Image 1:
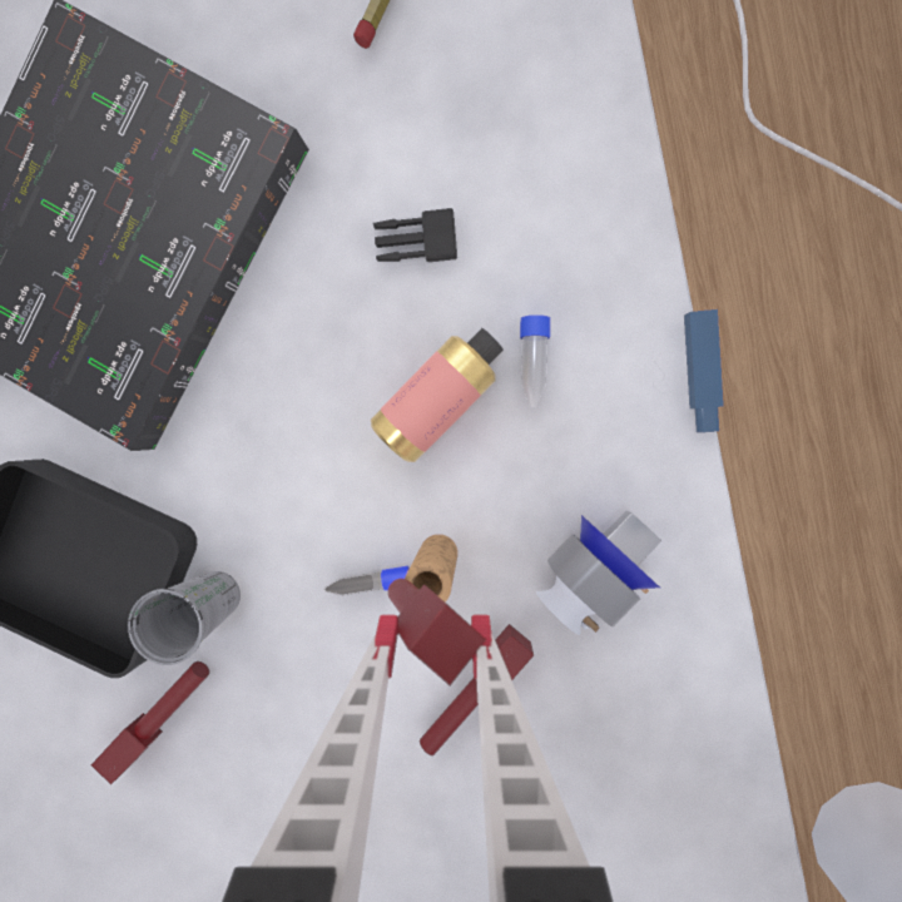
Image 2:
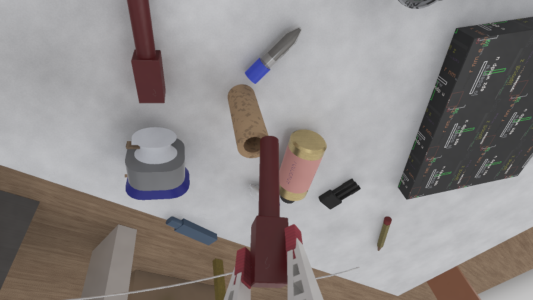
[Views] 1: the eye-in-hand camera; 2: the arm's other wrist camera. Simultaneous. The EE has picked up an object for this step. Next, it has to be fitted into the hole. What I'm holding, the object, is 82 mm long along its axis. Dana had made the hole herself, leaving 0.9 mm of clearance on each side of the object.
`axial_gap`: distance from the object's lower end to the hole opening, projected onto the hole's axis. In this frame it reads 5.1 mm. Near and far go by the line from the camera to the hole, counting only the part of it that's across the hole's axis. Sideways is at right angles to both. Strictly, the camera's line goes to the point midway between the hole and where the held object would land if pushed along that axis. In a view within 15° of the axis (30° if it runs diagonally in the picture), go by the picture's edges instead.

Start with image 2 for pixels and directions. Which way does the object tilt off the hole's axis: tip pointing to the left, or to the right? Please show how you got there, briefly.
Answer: Tip at (269, 140)
50 mm back along its center line: (269, 220)
If it were straight, that would be at (290, 205)
The difference has a component of 24.6 px to the left
At about 1.95 px/mm, that's 24.6 / 1.95 = 12.6 mm
Its tail end leans asin(12.6 / 50) = 15° that way, so its tip points to the right
Final answer: Right
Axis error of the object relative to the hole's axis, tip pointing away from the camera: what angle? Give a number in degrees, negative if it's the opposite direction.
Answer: -14
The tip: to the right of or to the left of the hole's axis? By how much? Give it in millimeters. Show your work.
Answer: Tip at (269, 140), hole at (254, 145)
Gap along the axis ≈ 5.1 mm
Pushed straight in, it lands at (267, 135)
Its miss has a component of 15.9 px to the right
Scale that way ≈ 1.58 px/mm
Offset = 15.9 / 1.58 = 10.1 mm
Final answer: 10.1 mm right
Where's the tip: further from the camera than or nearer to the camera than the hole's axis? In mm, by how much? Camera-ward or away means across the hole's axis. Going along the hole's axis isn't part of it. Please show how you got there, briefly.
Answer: Image 2: tip at (269, 140), hole at (254, 145)
Image 1: tip at (400, 591), hole at (427, 586)
Let g be the gap along the axis, d the offset away from image 2's camera, and s the offset to the right in image 2
s ≈ 10.1 mm
In image 2 it looks -0.5 mm out along the axis: 0.67 g + 0.74 d - 0.03 s = -0.5
In image 1 it looks 5.9 mm out along the axis: 0.32 g - 0.95 d - 0.04 s = 5.9
Solving: g = 5.1 mm, d = -4.9 mm
Final answer: 4.9 mm nearer
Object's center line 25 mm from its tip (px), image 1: (411, 603)
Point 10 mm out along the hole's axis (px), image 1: (424, 593)
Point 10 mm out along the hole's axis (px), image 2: (256, 156)
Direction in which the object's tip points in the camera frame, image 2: [0.01, -0.85, 0.52]
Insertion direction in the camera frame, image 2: [-0.20, -0.66, 0.72]
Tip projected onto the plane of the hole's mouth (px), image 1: (402, 587)
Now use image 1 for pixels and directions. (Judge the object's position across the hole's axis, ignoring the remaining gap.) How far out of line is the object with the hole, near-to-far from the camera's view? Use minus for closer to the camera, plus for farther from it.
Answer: +5.2 mm
